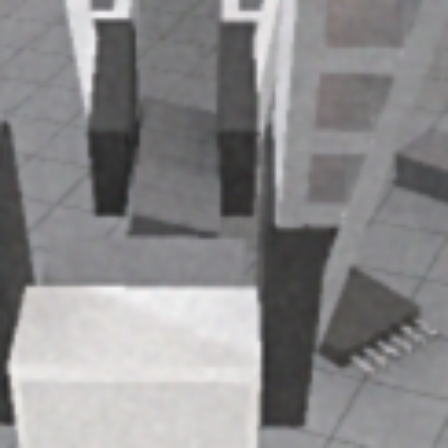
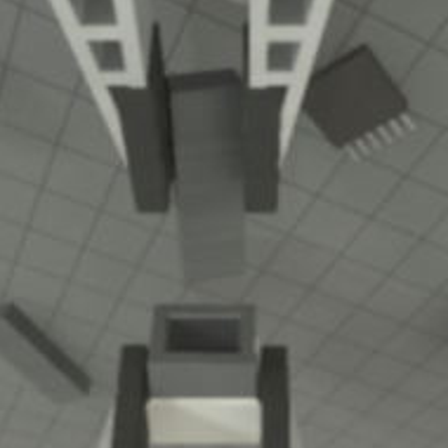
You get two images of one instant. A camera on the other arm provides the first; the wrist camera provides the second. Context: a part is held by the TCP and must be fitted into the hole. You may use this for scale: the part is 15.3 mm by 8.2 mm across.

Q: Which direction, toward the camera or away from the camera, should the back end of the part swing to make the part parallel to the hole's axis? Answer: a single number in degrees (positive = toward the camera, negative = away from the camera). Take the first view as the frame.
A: 2
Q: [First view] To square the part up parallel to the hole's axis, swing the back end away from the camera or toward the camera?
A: toward
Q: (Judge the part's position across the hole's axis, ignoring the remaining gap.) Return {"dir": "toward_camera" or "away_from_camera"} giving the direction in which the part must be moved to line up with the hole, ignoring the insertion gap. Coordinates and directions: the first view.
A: {"dir": "toward_camera"}
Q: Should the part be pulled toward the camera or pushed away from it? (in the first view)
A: pulled
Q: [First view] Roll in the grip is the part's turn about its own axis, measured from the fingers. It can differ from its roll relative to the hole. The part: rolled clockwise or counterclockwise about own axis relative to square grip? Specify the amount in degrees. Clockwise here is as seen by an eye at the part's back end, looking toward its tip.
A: counterclockwise, 14°
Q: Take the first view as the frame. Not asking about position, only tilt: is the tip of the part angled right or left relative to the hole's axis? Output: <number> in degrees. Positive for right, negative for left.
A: 0
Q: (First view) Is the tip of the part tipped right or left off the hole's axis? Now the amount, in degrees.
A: 0°
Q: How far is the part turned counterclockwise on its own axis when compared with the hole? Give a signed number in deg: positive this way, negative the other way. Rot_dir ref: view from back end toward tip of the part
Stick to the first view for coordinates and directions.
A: 14
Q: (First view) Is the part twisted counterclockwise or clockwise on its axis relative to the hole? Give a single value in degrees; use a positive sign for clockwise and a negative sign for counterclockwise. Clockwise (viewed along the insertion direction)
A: -14
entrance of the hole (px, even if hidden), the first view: [149, 300]
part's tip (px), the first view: [171, 244]
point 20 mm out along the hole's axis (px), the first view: [154, 236]
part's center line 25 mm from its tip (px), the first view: [173, 181]
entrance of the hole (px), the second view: [203, 332]
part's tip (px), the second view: [212, 268]
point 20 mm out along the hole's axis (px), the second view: [200, 280]
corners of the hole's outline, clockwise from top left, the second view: [169, 315], [239, 316], [239, 350], [166, 349]
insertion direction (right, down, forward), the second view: [-0.02, 0.73, 0.68]
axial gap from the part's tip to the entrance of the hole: 21.6 mm
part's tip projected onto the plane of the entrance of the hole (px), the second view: [214, 326]
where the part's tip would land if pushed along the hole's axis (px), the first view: [167, 314]
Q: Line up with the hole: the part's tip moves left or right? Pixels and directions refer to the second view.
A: left
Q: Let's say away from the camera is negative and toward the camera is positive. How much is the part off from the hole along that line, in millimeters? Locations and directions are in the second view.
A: -2.2 mm
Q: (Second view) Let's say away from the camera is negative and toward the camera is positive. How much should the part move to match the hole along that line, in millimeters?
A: +2.2 mm
